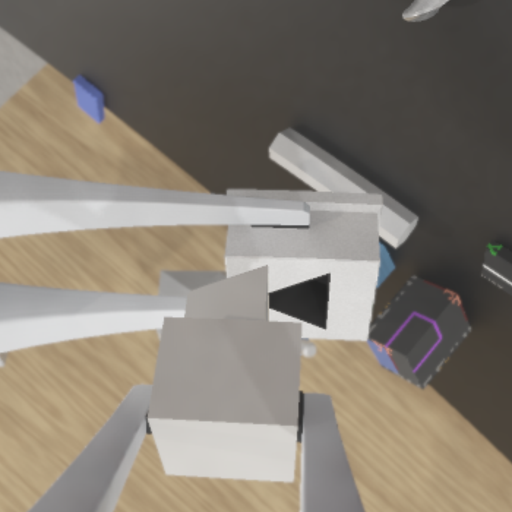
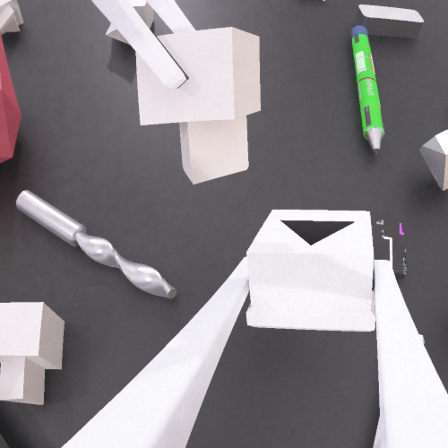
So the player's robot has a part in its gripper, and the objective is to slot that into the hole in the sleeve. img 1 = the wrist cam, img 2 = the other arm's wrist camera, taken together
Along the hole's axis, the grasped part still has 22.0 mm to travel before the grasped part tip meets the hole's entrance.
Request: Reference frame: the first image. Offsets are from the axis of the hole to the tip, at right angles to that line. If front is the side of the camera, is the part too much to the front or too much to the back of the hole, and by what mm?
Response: Too much to the front, 30.5 mm.
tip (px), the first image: (241, 292)
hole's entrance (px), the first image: (301, 301)
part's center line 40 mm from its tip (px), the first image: (226, 444)
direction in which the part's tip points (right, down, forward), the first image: [0.07, -0.88, 0.47]
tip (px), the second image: (208, 174)
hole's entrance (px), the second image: (315, 228)
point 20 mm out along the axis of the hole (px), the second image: (315, 170)
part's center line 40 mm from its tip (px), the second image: (201, 42)
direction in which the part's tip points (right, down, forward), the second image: [0.00, 0.90, 0.43]
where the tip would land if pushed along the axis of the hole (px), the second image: (214, 241)
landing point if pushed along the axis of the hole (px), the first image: (248, 226)
